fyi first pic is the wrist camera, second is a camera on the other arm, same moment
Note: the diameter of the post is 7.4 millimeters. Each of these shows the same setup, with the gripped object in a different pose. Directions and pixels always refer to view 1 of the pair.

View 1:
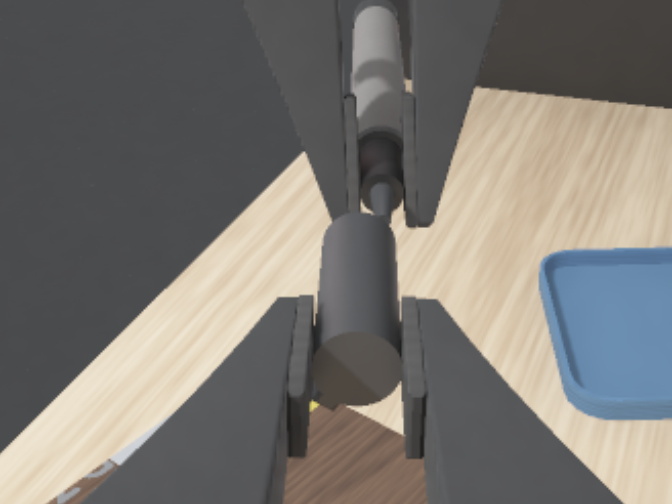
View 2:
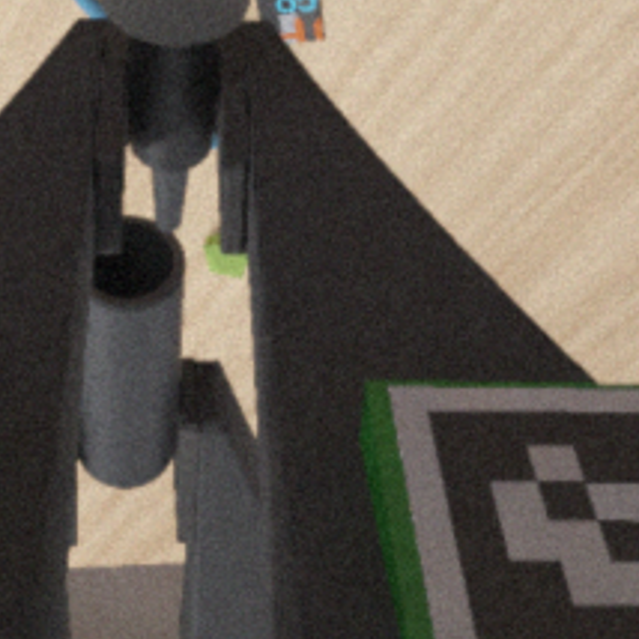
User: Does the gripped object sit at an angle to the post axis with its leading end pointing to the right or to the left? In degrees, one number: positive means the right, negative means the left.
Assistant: +0.2
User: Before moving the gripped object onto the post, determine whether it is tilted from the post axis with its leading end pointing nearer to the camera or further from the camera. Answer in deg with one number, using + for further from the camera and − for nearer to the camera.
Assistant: -1.5
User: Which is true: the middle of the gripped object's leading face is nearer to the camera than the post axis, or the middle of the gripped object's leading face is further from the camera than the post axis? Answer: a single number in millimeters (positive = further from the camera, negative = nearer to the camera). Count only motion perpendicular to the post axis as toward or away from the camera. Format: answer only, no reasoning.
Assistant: +0.6
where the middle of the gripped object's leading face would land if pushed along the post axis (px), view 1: [359, 225]
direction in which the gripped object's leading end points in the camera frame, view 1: [-0.02, -0.48, 0.88]
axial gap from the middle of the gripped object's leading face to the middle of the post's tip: 5.6 mm

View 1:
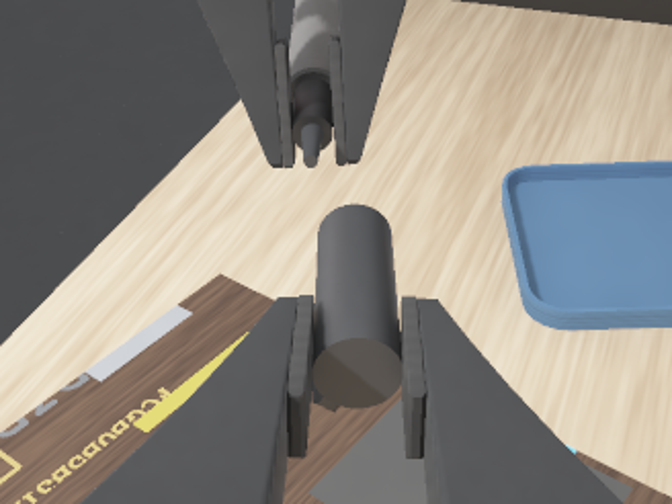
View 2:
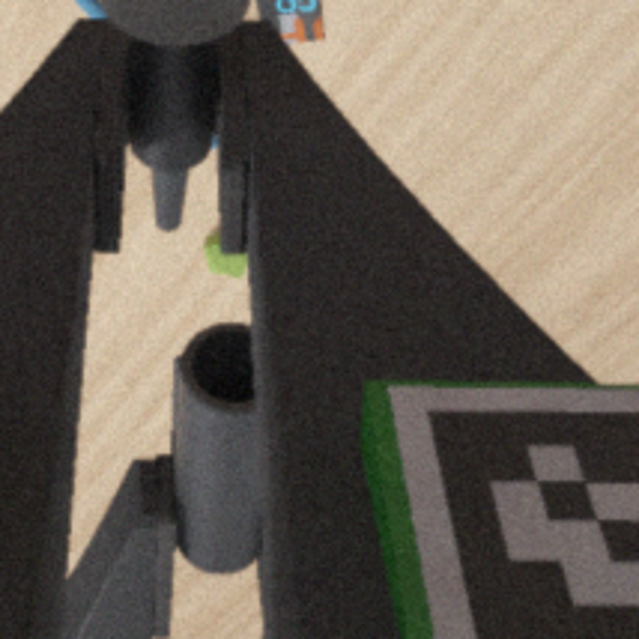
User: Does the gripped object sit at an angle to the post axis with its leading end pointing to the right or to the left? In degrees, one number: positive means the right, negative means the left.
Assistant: 0.0
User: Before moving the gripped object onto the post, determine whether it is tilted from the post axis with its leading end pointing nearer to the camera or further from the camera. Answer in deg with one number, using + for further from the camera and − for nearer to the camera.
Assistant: 0.0
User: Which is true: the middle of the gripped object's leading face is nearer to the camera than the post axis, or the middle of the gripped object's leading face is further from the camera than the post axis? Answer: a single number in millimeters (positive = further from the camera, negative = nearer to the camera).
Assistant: +0.2
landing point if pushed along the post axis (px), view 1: [353, 163]
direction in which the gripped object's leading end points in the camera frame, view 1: [-0.04, -0.54, 0.84]
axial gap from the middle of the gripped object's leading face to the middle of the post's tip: 20.9 mm

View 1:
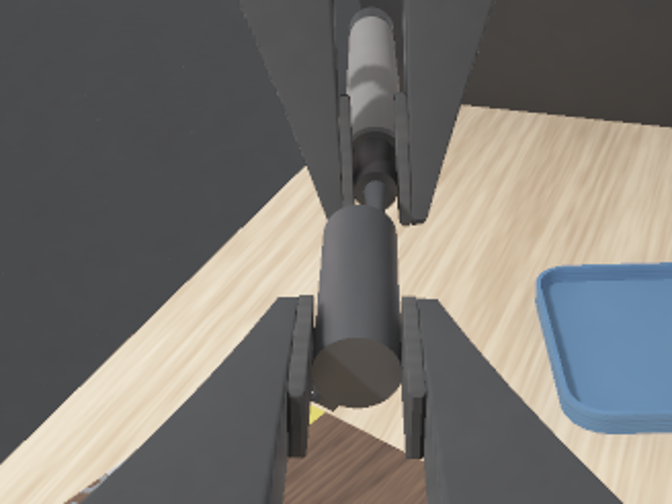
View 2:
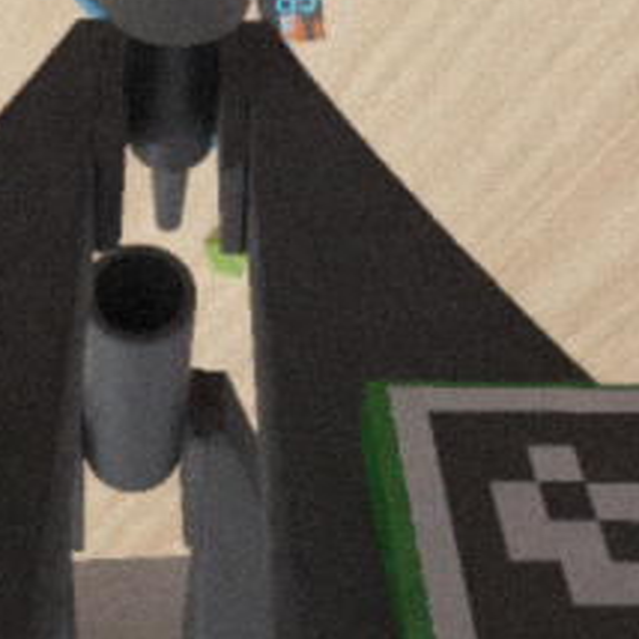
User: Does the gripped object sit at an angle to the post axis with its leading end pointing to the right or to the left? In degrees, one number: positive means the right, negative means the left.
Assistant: +0.6
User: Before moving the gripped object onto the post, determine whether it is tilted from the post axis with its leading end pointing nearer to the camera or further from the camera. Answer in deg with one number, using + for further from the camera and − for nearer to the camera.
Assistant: -6.6
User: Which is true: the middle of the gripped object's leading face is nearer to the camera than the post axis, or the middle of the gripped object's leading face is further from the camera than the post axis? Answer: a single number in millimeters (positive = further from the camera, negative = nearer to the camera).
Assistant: -0.9
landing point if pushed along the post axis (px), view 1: [360, 211]
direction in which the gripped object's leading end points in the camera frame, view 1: [-0.01, -0.53, 0.85]
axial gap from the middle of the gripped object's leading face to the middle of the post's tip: 8.1 mm

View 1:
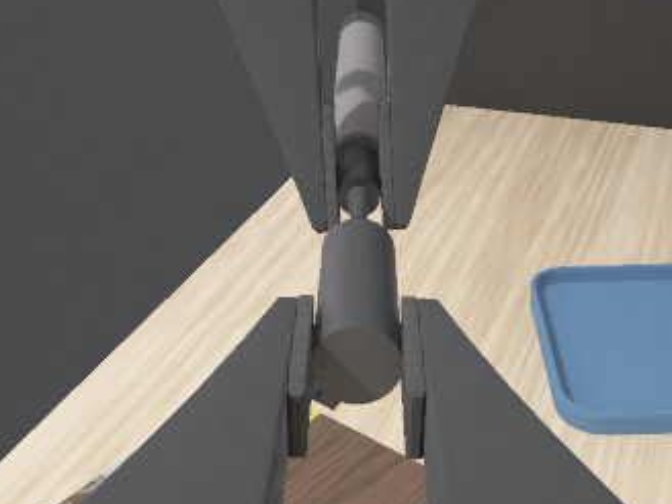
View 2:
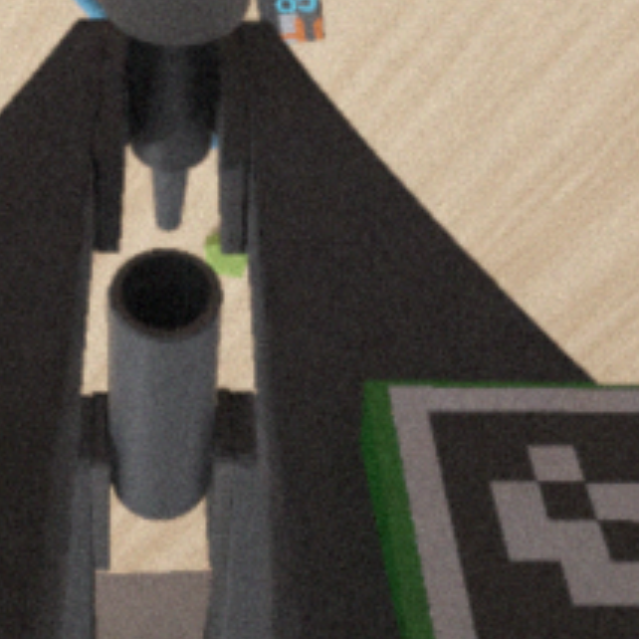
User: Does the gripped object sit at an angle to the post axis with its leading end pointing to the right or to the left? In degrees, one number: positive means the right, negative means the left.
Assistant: 0.0
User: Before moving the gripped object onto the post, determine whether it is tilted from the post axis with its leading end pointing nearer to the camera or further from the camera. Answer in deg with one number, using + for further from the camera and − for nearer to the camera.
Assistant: 0.0
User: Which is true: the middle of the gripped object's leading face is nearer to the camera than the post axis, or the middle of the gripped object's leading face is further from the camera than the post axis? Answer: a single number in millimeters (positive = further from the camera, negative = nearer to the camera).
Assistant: 0.0
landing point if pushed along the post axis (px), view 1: [358, 222]
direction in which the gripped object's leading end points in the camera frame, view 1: [-0.02, -0.43, 0.90]
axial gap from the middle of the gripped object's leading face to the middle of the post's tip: 9.3 mm

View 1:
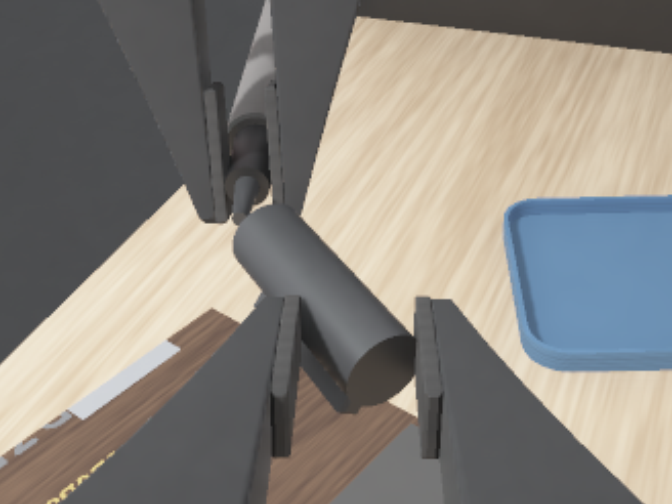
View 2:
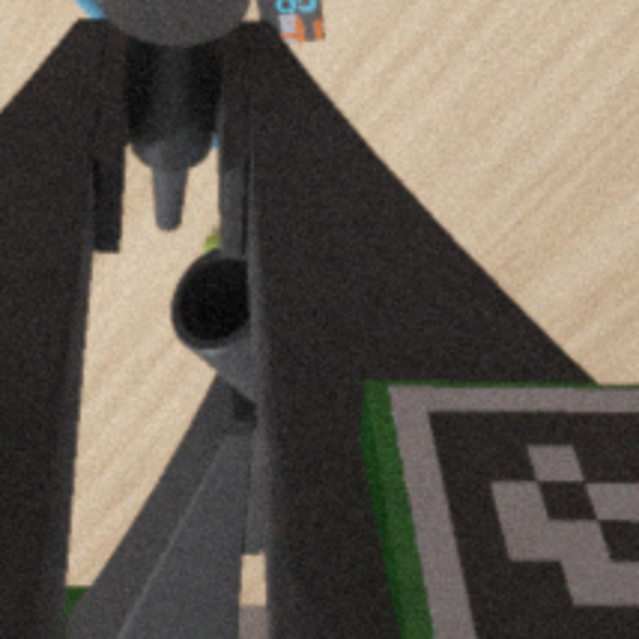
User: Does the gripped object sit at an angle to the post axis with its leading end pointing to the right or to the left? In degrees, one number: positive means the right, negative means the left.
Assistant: -32.4
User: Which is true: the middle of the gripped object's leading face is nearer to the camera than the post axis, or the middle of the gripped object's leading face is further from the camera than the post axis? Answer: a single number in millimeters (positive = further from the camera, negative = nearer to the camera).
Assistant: -2.8
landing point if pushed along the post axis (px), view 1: [271, 207]
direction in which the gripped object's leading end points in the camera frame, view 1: [-0.54, -0.53, 0.65]
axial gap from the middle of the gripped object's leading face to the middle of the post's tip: 7.6 mm

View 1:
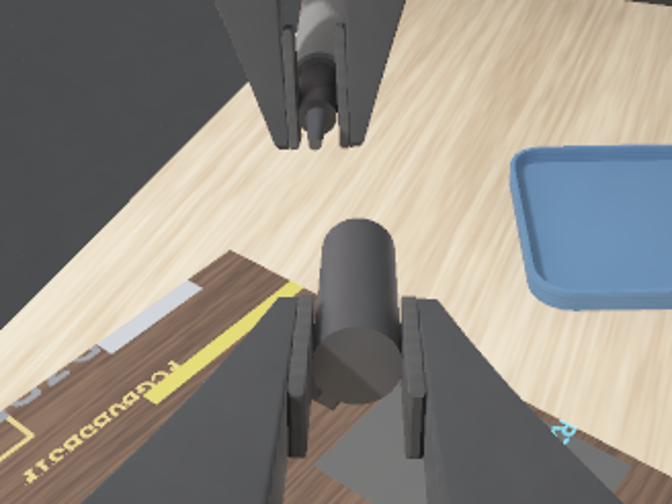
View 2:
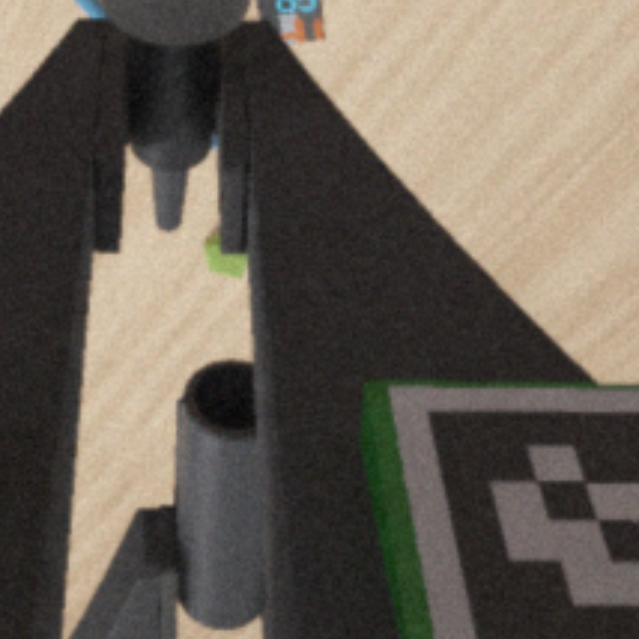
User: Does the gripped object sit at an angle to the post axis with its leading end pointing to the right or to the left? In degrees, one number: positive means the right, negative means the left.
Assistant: +0.6
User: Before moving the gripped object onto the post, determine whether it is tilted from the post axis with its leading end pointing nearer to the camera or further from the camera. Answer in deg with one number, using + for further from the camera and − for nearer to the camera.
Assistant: +8.1
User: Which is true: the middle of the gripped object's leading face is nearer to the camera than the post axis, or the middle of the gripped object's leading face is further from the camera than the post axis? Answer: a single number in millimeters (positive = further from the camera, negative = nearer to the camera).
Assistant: +1.3
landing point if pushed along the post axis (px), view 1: [358, 153]
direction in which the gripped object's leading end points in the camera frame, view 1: [-0.02, -0.43, 0.90]
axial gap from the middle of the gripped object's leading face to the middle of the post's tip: 27.9 mm
